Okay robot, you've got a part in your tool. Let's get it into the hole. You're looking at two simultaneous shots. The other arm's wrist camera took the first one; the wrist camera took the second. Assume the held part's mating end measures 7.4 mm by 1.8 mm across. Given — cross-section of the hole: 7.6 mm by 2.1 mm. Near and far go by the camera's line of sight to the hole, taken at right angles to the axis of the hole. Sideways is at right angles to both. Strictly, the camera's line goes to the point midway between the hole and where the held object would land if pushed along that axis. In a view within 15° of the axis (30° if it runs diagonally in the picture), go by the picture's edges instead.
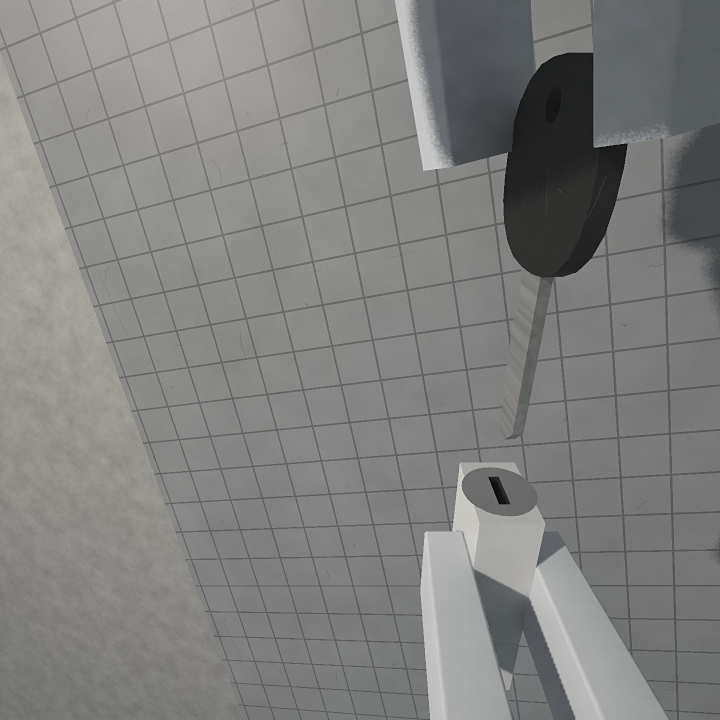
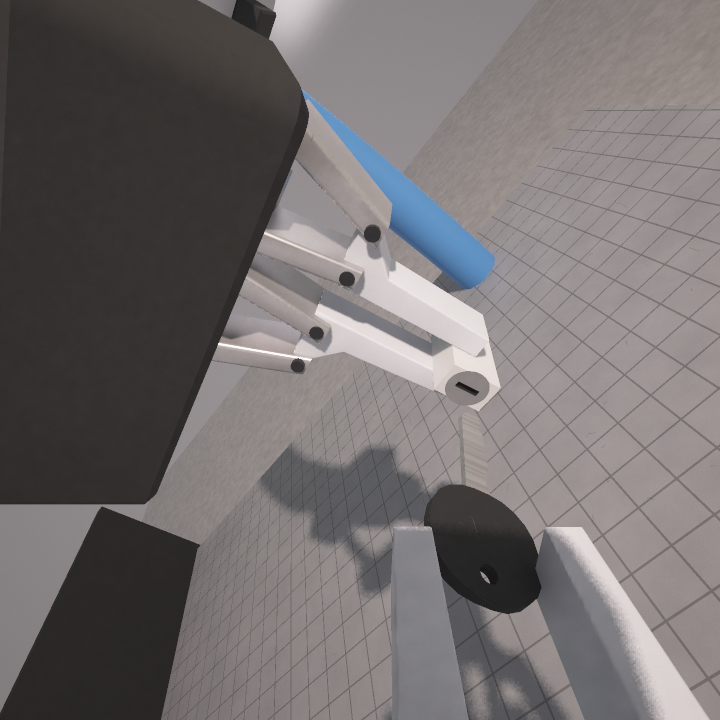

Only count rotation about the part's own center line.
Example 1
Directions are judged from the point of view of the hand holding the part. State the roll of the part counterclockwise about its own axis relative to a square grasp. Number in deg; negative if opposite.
-23.6
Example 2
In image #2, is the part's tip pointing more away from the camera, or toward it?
away
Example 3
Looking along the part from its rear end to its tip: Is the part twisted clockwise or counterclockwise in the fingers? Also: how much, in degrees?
clockwise, 23.6°
